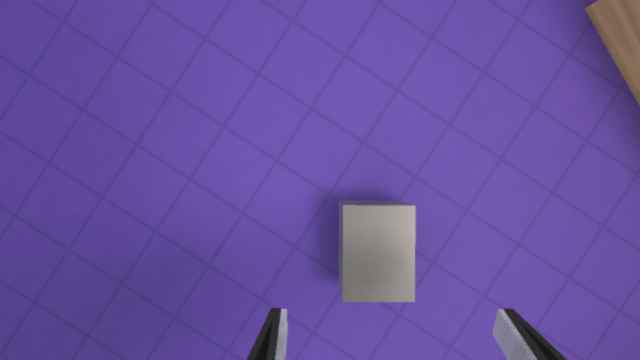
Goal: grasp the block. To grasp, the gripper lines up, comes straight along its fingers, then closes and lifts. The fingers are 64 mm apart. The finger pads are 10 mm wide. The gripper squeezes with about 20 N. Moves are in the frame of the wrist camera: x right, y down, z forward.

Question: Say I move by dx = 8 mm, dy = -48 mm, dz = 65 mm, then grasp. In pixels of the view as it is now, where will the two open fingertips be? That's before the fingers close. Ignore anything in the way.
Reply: (316, 170) and (448, 171)

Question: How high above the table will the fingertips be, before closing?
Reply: 18 mm

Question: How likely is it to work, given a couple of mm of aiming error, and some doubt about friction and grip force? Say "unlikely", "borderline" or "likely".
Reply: unlikely
